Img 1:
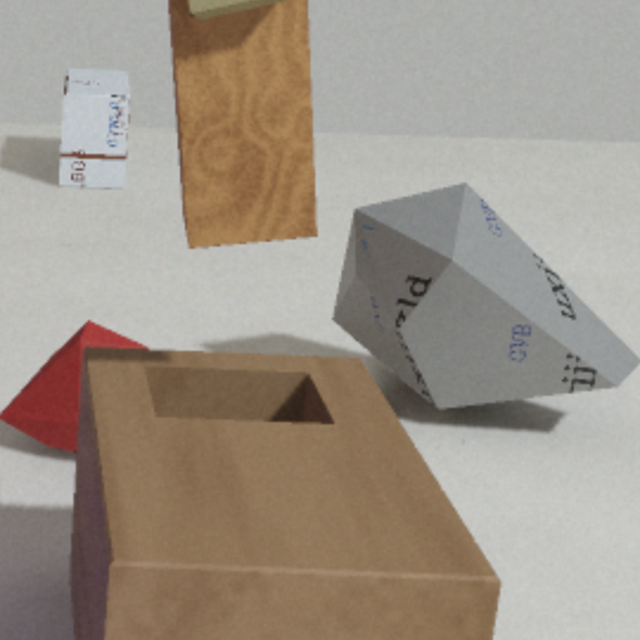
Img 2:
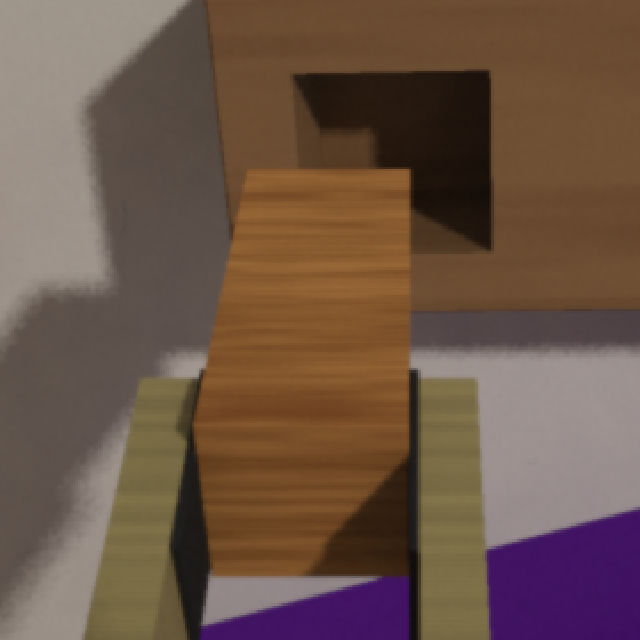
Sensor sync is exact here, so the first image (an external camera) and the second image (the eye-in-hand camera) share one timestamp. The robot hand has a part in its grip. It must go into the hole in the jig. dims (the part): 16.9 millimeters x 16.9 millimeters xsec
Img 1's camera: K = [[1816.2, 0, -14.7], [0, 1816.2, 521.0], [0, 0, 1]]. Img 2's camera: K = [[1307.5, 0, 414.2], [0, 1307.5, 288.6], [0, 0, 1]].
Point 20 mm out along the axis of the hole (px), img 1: (248, 250)
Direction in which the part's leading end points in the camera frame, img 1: [0.11, 0.91, 0.40]
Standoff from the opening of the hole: 22.1 mm
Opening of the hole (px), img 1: (235, 393)
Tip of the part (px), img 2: (331, 237)
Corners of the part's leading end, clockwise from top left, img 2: (247, 168), (410, 168), (410, 301), (258, 301)
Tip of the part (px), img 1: (247, 226)
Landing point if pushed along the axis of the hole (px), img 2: (350, 164)
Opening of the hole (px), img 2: (394, 165)
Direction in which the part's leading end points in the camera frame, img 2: [0.00, -0.57, 0.82]
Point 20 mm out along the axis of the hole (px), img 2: (383, 231)
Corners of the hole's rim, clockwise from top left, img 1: (143, 366), (308, 372), (335, 424), (155, 416)

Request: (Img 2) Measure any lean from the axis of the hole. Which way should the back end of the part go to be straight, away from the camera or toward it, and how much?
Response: Toward the camera, 7.7 degrees.

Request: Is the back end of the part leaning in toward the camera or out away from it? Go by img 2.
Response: away

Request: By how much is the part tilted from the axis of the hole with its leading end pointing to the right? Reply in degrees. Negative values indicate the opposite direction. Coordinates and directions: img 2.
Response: -4.5
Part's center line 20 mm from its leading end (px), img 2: (320, 350)
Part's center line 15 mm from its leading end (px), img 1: (241, 116)

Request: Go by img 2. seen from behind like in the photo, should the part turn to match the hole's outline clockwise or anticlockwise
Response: anticlockwise
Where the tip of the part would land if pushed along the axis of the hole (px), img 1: (233, 382)
